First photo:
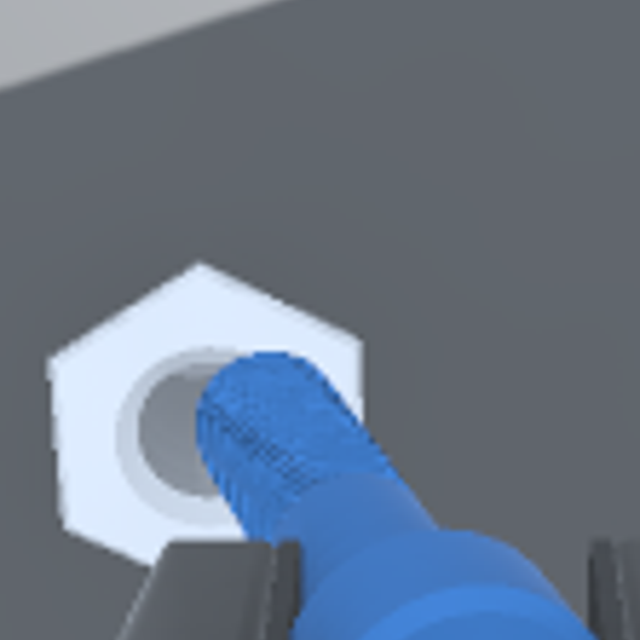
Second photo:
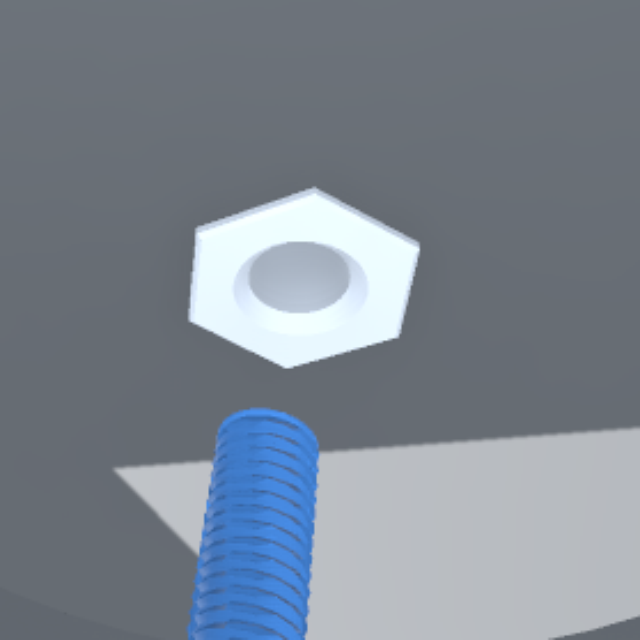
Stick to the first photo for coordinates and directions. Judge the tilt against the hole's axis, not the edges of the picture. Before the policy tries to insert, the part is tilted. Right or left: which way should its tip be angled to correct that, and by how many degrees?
Right, 7.8 degrees

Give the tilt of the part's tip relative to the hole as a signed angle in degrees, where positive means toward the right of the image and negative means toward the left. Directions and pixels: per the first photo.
-7.8°

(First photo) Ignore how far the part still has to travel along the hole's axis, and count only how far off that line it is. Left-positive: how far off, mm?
-3.1 mm

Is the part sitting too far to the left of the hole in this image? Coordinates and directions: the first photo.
No

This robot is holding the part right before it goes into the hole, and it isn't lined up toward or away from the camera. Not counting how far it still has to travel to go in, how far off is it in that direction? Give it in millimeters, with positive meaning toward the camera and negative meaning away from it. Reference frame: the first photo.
+4.7 mm

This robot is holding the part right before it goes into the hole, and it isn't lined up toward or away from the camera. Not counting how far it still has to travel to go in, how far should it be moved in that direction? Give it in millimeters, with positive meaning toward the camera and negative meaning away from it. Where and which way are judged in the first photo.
-4.7 mm

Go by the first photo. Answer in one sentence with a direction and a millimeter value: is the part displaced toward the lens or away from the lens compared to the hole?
It is displaced 4.7 mm toward the lens.
